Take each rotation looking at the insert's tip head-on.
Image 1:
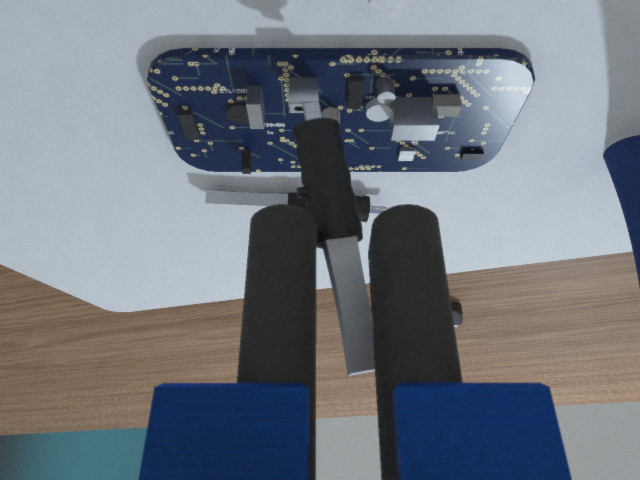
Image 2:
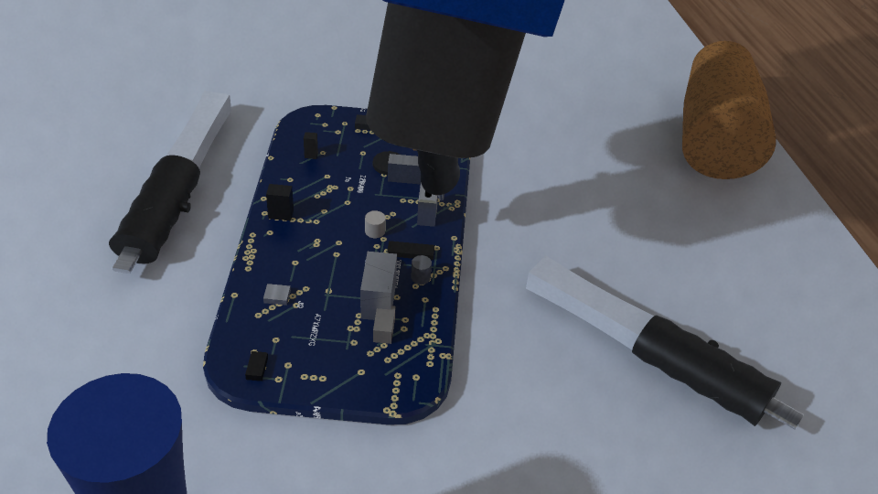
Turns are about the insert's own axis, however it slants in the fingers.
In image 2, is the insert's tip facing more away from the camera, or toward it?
Away
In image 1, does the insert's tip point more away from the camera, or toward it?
Away
